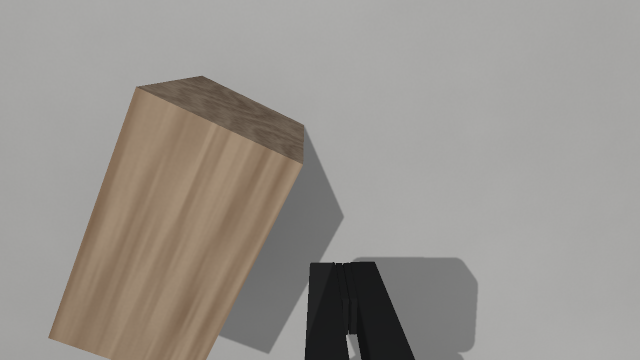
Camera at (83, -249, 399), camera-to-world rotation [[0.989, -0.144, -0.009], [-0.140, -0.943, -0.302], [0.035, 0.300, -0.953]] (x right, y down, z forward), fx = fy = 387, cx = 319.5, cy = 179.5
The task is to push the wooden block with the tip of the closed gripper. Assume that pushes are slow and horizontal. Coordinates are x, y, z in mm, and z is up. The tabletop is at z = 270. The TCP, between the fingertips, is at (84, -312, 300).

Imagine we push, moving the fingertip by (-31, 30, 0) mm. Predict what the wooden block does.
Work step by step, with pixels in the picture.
The push goes from (342, 278) to (216, 199).
In the picture, it goes mostly left.
The center of mass is at (197, 213). Projected to the push's height, it's at (193, 219).
The push's line passes above the center of mass.
Pushing left, above the center of mass, turns it counterclockwise.
Answer: It slides, and turns counterclockwise by about 30° (seen from above).
